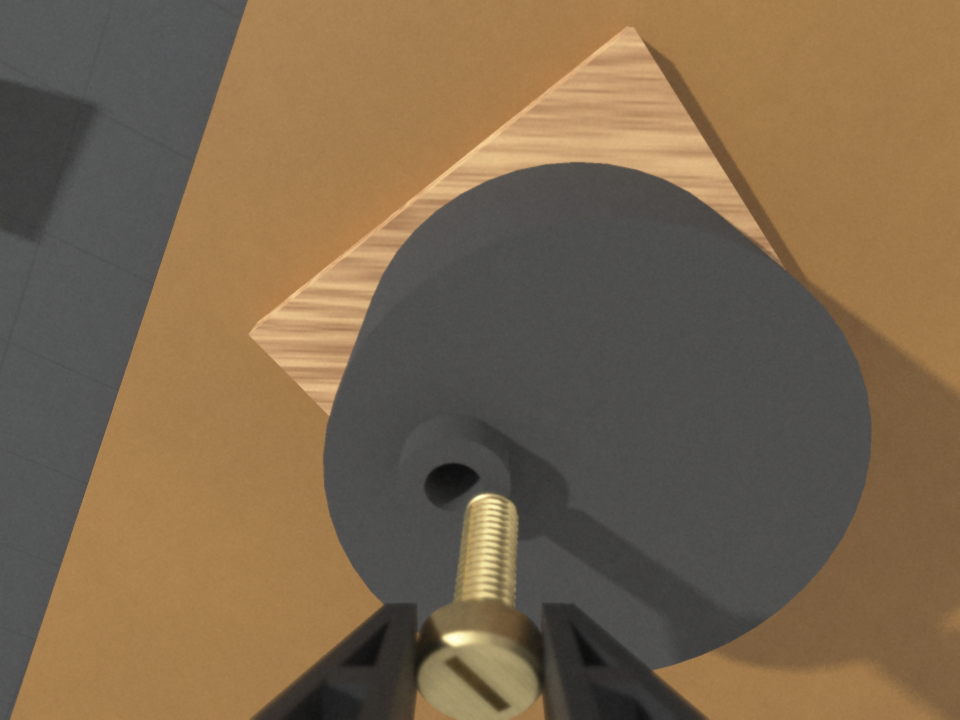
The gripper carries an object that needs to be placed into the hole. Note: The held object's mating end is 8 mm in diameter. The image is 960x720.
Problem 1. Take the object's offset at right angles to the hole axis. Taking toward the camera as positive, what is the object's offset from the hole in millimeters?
-3.3 mm
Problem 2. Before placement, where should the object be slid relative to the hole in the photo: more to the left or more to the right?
It should be slid more to the left.
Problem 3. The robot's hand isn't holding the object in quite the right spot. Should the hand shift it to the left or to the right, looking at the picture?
It should shift it to the left.
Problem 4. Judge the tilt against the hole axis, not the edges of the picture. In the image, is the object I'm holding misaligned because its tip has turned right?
Yes
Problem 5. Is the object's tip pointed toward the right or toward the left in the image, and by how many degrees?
Toward the right, 4°
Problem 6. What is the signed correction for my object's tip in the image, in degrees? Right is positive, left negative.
-4°
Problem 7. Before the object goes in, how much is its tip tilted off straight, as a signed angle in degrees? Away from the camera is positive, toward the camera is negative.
-3°
